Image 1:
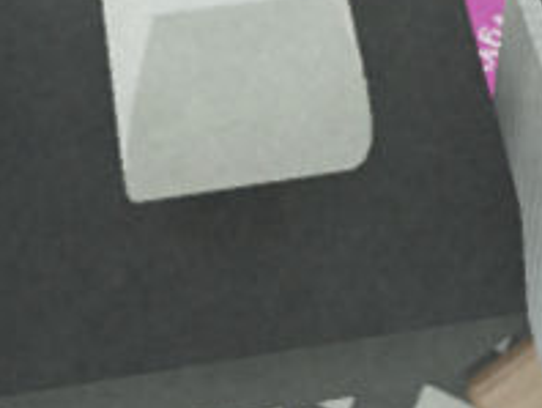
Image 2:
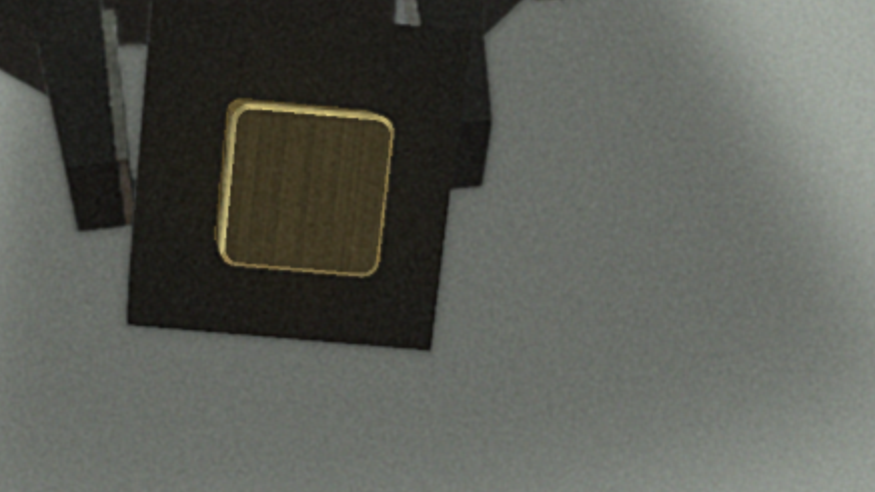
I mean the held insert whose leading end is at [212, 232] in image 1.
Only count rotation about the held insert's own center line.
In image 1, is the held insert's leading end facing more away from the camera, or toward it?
away
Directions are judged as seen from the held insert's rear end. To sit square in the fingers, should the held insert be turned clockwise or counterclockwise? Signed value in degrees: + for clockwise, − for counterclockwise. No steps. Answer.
12
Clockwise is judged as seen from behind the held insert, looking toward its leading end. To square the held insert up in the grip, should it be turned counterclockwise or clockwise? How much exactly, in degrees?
clockwise, 12°
